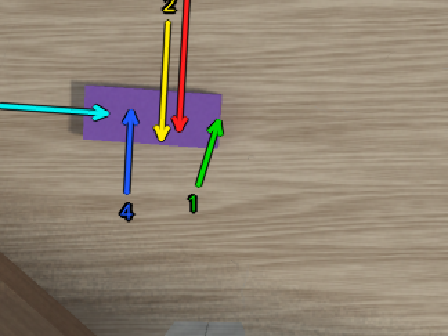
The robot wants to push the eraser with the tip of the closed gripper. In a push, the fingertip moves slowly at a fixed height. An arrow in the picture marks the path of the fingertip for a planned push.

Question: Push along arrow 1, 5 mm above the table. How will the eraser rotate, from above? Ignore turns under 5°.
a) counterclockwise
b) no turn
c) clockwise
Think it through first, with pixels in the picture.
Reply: The push goes from [198, 185] to [218, 121].
In the picture, it goes mostly up.
The center of mass is at [153, 116].
The push's line passes right of the center of mass.
Pushing up, right of the center of mass, turns it counterclockwise.
Answer: a
